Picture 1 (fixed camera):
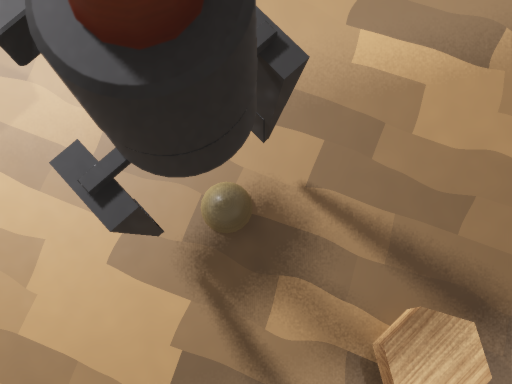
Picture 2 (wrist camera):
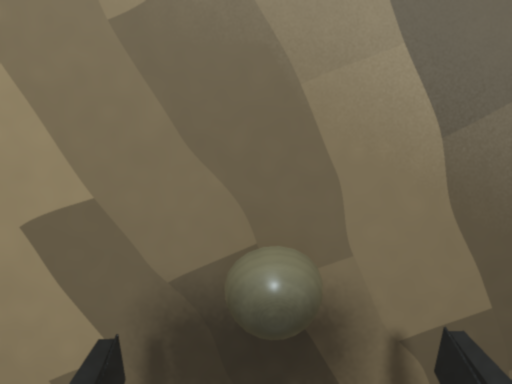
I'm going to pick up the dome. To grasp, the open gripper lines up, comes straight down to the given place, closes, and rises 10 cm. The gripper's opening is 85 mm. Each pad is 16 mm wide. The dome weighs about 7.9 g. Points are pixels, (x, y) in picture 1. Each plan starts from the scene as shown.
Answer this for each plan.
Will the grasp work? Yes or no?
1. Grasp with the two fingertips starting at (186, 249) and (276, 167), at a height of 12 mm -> No
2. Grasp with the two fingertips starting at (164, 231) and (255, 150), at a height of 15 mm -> No
